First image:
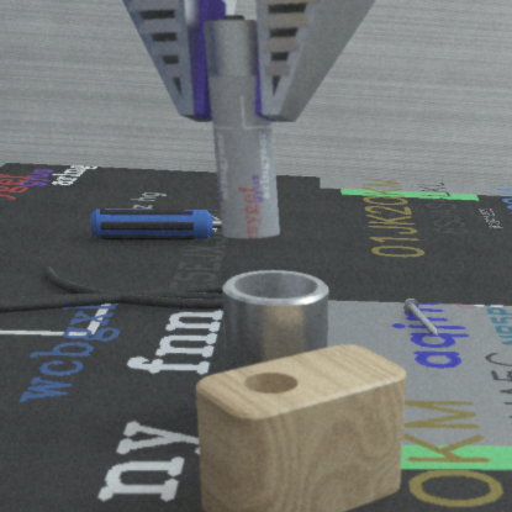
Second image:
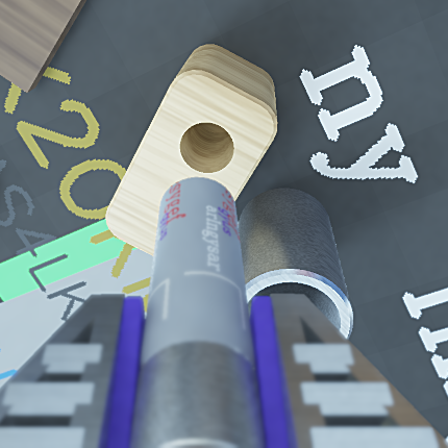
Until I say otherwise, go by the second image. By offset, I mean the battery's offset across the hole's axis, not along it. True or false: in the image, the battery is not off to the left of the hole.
True

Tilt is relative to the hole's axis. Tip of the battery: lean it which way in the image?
Right

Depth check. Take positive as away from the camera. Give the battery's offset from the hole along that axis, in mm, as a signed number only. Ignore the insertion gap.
-5

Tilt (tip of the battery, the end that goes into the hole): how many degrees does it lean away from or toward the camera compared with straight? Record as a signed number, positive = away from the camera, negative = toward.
-3°

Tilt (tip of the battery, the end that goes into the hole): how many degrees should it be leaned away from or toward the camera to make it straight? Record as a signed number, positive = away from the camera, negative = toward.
3°
